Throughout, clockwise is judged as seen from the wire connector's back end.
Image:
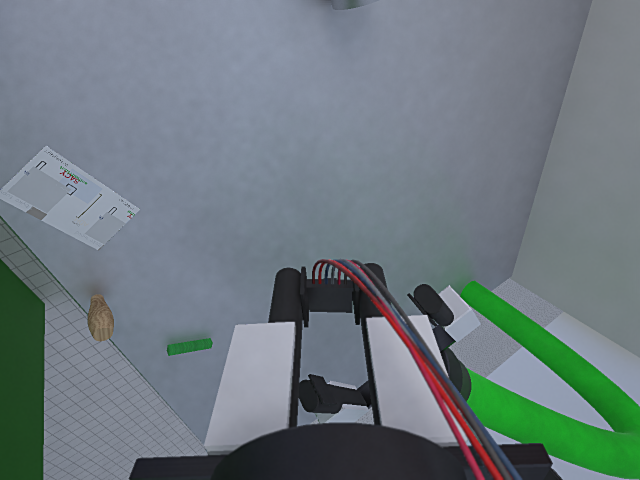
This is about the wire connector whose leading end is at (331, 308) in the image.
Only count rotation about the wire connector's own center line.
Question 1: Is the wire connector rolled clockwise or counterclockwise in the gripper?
Clockwise
